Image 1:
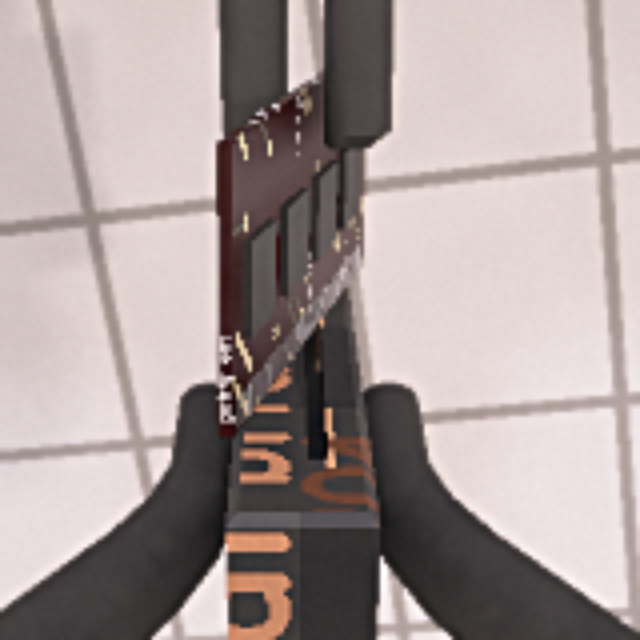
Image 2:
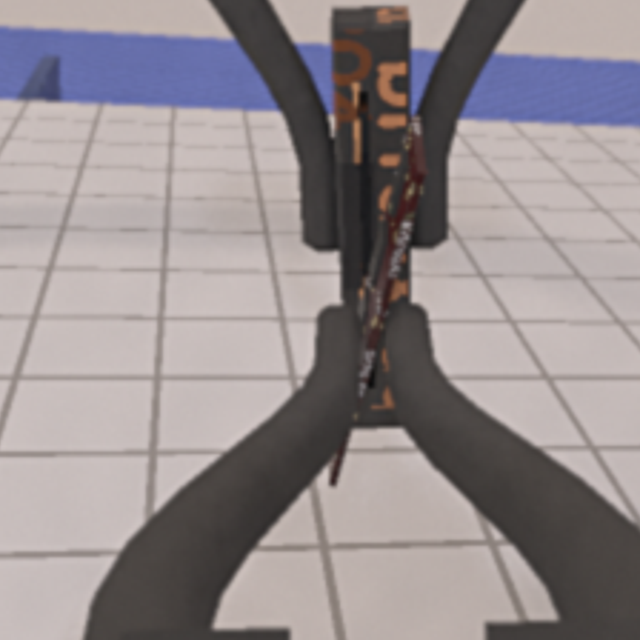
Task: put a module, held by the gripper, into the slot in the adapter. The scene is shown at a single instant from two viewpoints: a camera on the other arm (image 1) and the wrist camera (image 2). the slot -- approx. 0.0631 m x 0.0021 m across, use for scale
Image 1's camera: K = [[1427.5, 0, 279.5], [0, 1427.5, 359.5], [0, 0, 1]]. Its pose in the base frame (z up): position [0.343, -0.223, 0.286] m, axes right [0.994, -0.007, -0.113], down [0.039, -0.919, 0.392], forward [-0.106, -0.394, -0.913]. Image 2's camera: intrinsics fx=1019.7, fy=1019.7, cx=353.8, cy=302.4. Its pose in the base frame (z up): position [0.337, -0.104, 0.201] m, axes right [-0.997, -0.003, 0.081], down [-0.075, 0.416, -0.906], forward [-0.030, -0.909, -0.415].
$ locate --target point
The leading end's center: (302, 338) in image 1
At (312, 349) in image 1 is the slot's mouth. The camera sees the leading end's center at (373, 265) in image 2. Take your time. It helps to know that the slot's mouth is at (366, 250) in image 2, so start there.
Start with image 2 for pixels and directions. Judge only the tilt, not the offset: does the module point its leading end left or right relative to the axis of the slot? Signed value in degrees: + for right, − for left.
1
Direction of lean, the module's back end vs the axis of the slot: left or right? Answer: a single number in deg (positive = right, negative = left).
-1
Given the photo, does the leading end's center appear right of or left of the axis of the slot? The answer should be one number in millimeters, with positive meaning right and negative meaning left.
1.3
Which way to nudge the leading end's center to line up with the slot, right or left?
left
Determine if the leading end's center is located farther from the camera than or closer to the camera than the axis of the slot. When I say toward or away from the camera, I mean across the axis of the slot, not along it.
farther
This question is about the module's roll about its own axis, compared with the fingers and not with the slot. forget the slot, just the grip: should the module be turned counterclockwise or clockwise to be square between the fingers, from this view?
counterclockwise
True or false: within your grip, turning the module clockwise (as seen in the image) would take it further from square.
True
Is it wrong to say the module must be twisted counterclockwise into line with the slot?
No
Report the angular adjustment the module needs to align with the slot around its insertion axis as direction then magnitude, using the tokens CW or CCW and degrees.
CCW 15
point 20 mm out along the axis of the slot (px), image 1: (313, 188)
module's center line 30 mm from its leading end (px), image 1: (306, 94)
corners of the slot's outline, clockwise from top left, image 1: (301, 271), (316, 271), (328, 458), (307, 458)
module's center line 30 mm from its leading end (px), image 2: (373, 339)
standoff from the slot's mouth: 0.3 mm
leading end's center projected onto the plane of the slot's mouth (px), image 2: (373, 265)
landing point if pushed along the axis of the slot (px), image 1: (302, 340)
